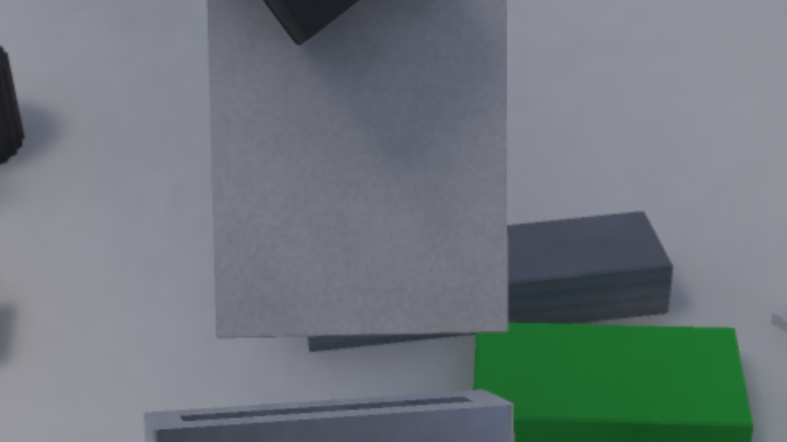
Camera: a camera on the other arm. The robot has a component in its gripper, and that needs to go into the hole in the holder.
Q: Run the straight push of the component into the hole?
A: Not yet. Roll the component 10.8° anticlockwise, as seen from its rear end. Move the component 4 mm to the left and 1 mm nearer to the camera. Then guide it straight in.
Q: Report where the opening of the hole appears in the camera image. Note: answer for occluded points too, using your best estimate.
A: (327, 408)
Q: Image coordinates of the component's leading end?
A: (361, 333)
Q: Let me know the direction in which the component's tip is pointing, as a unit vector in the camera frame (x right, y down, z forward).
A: [0.02, 0.99, 0.12]
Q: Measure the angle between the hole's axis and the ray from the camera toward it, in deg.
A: 79.9°
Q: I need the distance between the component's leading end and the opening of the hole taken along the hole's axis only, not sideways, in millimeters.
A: 9 mm
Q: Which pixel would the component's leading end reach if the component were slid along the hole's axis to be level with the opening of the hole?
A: (363, 406)
